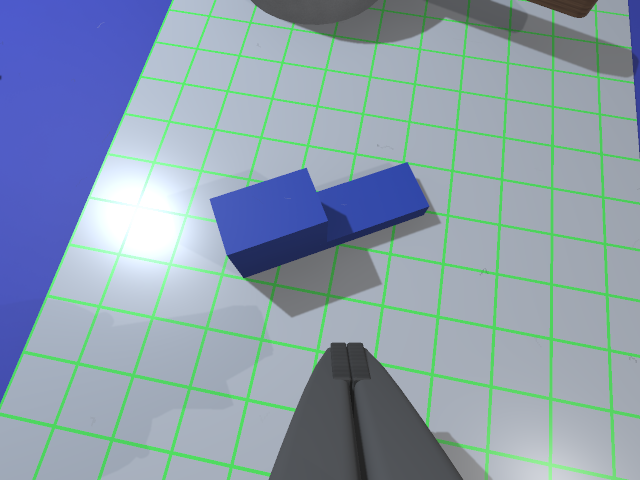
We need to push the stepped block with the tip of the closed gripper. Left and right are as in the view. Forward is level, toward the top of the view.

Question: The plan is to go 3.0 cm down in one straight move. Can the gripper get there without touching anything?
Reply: Yes.
